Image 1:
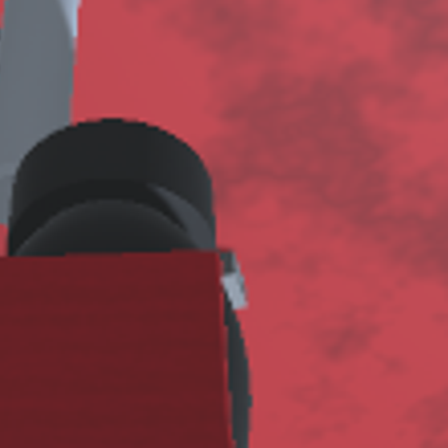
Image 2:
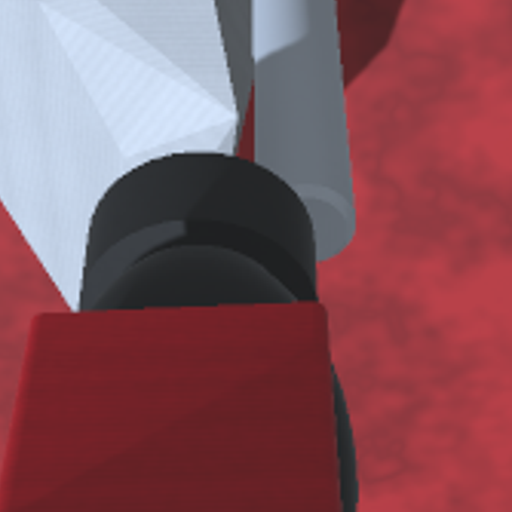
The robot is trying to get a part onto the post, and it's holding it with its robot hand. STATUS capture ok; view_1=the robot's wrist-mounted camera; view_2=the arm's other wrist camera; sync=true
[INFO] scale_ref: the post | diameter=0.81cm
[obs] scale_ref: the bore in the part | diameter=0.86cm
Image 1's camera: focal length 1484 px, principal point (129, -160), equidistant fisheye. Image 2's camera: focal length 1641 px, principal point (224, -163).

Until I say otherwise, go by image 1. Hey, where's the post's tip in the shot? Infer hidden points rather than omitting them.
(20, 201)
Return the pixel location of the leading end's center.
(112, 195)
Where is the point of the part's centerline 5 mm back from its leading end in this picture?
(111, 231)
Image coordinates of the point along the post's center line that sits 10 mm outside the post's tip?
(13, 275)
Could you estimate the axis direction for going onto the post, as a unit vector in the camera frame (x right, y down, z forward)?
[0.01, -0.45, 0.90]
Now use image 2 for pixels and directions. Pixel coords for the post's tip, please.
(306, 230)
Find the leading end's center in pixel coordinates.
(201, 241)
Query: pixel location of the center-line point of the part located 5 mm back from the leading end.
(199, 283)
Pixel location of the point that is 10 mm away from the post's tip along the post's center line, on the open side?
(310, 318)
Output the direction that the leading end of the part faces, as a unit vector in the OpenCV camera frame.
[0.01, -0.44, 0.90]
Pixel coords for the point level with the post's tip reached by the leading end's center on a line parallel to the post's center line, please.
(201, 239)
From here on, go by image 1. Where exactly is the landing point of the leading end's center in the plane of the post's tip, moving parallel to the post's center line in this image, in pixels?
(112, 194)
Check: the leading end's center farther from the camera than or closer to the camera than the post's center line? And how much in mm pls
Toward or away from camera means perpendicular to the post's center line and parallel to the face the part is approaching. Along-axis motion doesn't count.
1.6 mm closer
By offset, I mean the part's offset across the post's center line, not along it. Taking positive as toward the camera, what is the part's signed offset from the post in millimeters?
+1.6 mm
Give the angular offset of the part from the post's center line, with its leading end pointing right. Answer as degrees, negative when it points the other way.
-0.2
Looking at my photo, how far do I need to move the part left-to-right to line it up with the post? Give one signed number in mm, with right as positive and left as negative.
-8.3 mm
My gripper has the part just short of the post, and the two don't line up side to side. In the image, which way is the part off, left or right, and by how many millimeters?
Right, 8.3 mm
